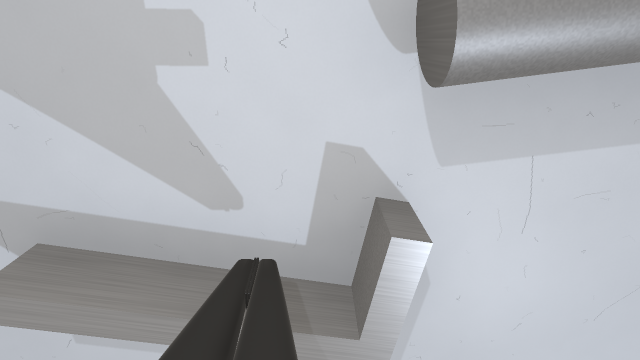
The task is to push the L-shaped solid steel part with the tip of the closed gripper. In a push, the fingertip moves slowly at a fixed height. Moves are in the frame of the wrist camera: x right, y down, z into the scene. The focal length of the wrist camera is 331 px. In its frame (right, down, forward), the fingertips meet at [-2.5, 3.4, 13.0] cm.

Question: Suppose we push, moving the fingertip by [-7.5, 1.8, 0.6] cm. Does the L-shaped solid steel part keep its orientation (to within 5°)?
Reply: No.

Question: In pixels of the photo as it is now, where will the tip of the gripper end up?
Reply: [77, 305]

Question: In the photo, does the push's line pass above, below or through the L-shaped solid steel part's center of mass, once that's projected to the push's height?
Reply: Above it
